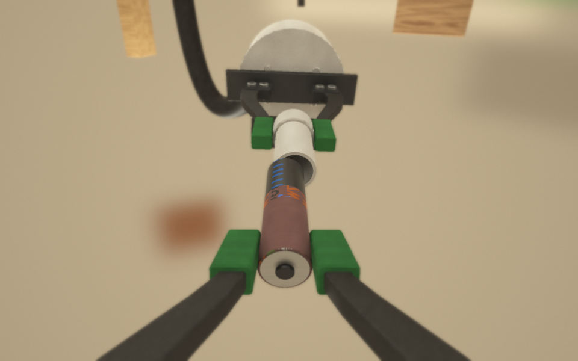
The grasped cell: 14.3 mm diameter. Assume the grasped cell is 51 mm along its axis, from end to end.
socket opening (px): [294, 171]
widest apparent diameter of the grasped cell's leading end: 36 px
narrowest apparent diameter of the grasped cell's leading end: 32 px
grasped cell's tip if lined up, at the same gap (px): [294, 174]

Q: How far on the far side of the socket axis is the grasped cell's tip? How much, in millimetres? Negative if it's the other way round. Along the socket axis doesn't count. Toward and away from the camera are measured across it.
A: -0.3

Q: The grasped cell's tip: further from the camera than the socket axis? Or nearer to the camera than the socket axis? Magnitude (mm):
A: nearer, 0.3 mm
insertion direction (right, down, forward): [-0.01, -0.51, 0.86]
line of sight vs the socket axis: 30 deg

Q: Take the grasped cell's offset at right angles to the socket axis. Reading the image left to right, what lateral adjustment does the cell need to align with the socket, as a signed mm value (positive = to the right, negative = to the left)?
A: +3.7 mm

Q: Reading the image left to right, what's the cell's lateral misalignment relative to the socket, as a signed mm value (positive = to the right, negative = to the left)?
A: -3.7 mm
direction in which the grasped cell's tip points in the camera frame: [-0.01, -0.50, 0.87]
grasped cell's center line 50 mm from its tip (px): [284, 269]
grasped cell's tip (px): [285, 174]
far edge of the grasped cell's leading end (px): [285, 189]
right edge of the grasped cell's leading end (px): [303, 173]
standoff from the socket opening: 2.4 mm
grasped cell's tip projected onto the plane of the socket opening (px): [285, 170]
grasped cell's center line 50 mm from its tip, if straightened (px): [284, 271]
